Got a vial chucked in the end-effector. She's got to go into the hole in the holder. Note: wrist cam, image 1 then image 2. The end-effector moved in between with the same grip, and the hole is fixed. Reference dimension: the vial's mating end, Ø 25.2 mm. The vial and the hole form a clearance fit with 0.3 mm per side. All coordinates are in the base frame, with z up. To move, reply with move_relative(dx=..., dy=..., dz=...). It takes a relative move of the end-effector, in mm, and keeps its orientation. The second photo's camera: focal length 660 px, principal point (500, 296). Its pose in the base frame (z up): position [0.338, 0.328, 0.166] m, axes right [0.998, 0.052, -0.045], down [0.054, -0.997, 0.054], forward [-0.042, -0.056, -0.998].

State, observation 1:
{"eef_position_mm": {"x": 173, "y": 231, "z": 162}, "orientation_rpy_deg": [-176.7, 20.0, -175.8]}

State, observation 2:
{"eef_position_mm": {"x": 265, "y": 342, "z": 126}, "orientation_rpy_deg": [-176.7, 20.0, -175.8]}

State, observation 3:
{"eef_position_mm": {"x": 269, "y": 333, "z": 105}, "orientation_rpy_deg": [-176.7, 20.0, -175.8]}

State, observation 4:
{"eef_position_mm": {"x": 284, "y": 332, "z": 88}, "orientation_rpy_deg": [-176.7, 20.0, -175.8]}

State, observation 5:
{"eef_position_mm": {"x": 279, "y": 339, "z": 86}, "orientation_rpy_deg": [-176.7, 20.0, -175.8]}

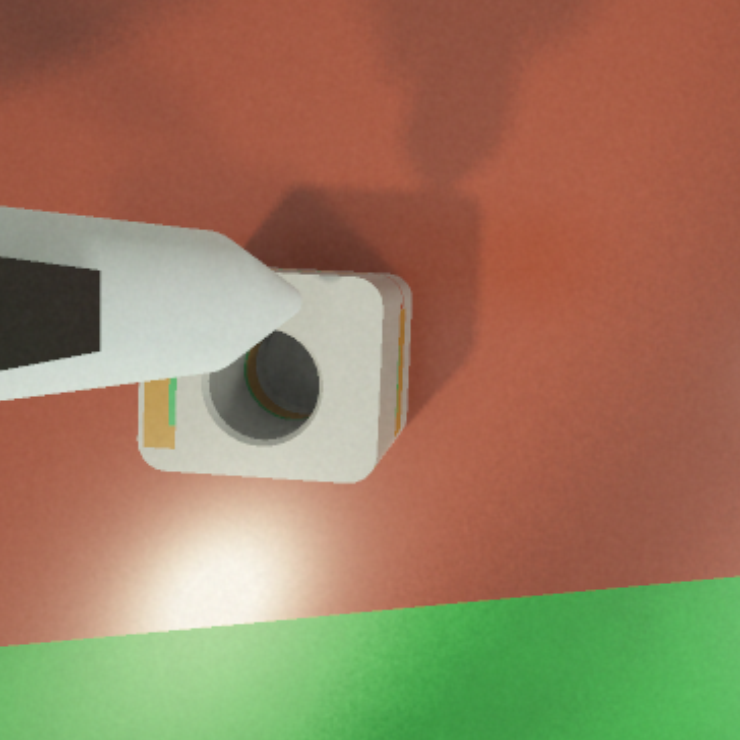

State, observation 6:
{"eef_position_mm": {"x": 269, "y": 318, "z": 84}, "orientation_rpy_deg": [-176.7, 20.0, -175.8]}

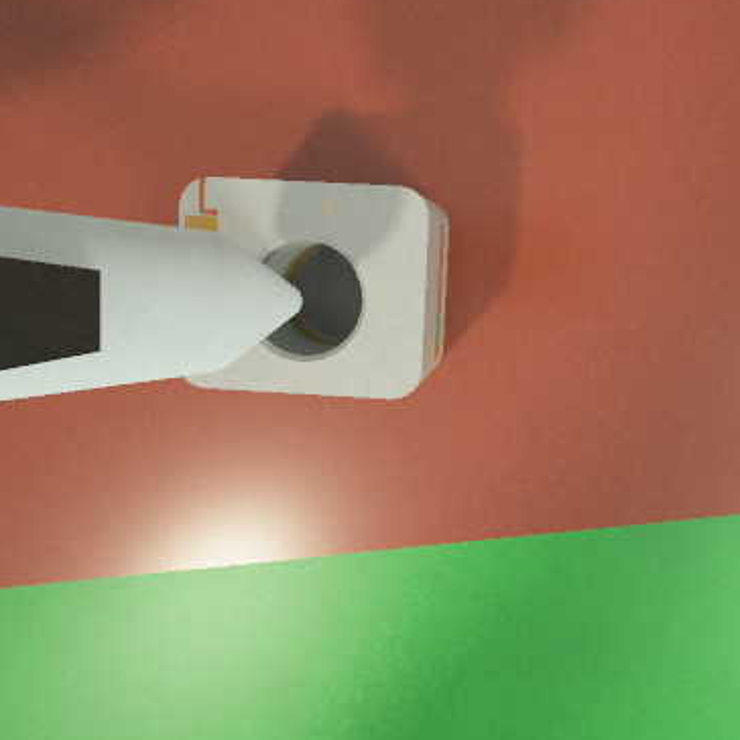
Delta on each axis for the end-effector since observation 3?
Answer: {"x": 0, "y": -15, "z": -21}

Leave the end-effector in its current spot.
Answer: move_relative(dx=0, dy=0, dz=0)

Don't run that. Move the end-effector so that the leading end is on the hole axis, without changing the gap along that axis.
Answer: move_relative(dx=0, dy=0, dz=0)
